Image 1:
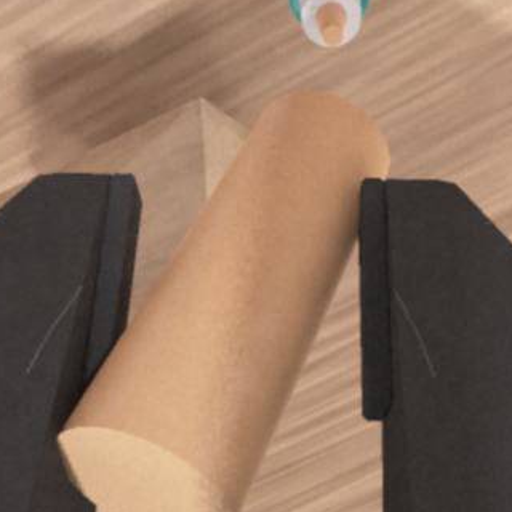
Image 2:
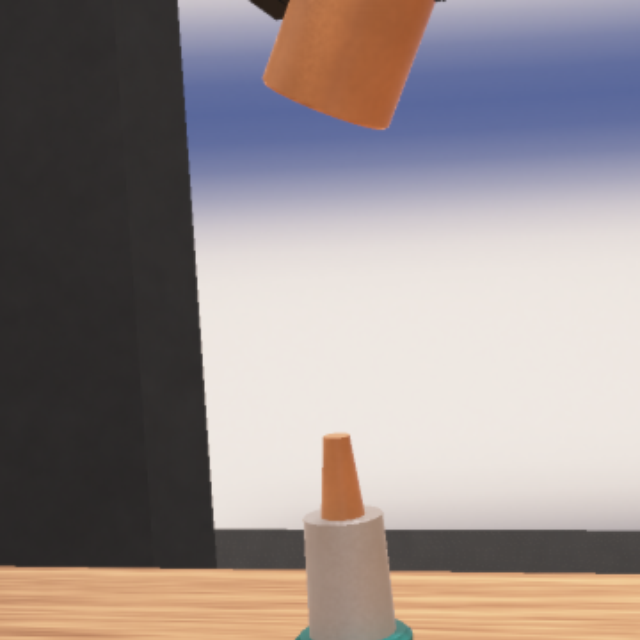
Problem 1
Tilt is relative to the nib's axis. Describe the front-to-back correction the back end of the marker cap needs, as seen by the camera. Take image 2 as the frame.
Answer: Leaning away from the camera
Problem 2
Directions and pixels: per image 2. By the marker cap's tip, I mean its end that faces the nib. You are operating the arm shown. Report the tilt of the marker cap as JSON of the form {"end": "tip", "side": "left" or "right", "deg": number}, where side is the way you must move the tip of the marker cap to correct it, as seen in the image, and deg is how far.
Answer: {"end": "tip", "side": "right", "deg": 25}
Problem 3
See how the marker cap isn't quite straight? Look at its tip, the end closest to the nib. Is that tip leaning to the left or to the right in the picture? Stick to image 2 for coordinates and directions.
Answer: Left
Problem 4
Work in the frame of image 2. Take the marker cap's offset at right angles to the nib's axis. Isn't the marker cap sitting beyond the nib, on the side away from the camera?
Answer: No
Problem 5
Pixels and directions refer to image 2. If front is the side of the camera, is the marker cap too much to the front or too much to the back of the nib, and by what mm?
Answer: Too much to the front, 0.7 mm.
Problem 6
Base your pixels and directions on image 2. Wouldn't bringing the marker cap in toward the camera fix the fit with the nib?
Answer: No
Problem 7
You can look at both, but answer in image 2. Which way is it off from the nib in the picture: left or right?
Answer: Right
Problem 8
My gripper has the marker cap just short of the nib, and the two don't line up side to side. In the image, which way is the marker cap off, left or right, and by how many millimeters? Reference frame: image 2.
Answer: Right, 1.5 mm
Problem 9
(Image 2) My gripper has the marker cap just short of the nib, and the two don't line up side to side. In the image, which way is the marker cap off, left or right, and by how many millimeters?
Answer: Right, 1.5 mm
